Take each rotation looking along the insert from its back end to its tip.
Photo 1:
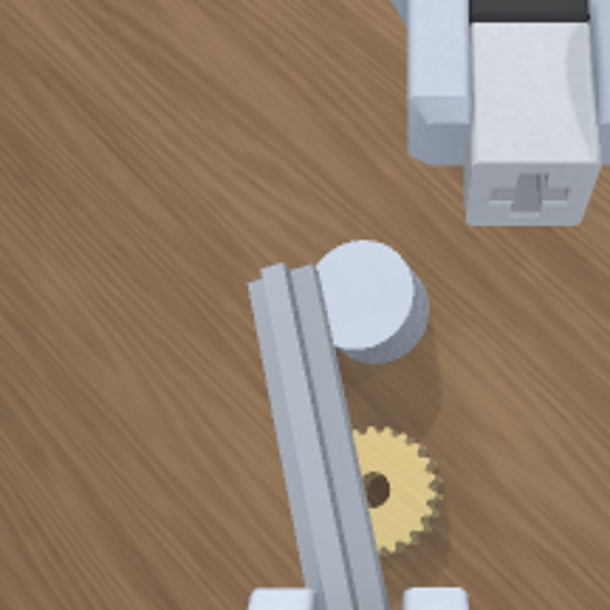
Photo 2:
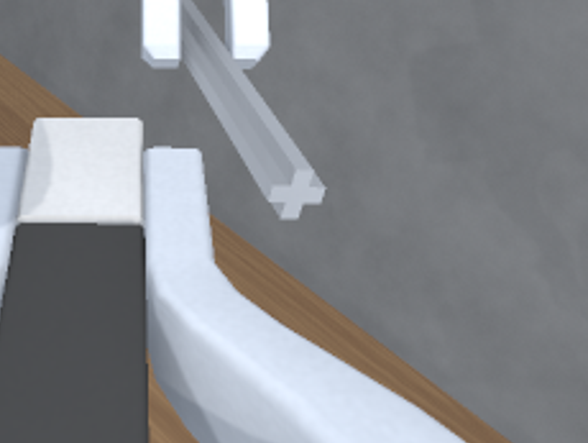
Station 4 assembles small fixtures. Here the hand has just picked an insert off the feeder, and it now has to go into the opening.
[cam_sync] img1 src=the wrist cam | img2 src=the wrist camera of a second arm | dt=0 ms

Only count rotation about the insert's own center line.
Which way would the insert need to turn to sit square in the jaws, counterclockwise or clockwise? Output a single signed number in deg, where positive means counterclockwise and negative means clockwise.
-12

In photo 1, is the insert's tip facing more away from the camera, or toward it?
away
